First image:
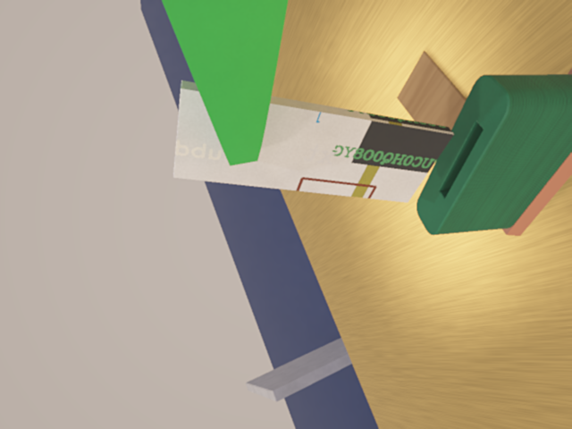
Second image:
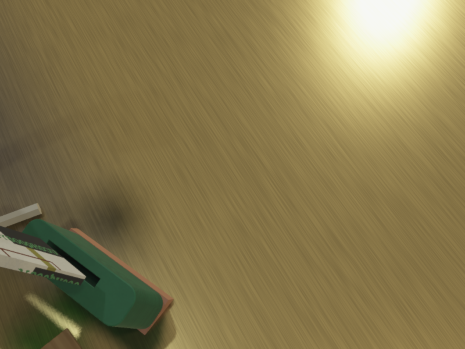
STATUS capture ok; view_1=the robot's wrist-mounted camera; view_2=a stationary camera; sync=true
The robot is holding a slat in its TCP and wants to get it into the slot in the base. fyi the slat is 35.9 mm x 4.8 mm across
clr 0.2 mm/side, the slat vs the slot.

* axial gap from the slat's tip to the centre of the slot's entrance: 13.5 mm

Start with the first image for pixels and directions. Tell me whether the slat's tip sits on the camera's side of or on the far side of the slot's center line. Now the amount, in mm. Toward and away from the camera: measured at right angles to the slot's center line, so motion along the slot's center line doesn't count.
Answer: far side, 1.2 mm

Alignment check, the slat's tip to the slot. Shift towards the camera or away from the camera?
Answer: towards

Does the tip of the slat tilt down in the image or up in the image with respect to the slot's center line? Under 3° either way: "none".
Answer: down

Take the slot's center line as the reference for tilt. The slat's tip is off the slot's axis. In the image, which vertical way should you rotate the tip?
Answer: Up
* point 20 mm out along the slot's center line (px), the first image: [414, 165]
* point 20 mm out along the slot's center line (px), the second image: [50, 257]
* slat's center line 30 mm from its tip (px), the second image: [16, 249]
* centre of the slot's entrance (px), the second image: [70, 263]

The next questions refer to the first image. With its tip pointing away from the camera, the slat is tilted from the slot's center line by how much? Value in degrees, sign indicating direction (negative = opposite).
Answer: 4
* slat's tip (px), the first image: [427, 167]
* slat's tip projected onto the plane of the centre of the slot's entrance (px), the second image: [73, 265]
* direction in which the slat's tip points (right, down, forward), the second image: [0.38, 0.30, 0.87]
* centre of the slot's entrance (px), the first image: [458, 162]
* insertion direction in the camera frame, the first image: [0.98, -0.07, 0.20]
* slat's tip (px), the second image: [59, 261]
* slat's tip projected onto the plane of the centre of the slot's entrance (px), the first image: [457, 165]
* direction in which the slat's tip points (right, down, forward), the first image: [0.96, 0.08, 0.28]
